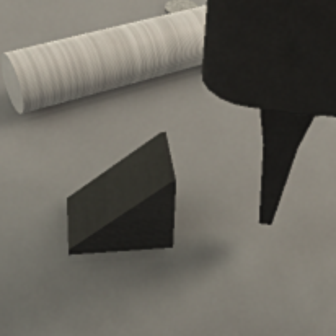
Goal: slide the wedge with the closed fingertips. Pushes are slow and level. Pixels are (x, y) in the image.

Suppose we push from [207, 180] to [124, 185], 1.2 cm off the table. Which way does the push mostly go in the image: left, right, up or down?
left

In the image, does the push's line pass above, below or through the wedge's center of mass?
Above it

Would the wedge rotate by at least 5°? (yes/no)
yes
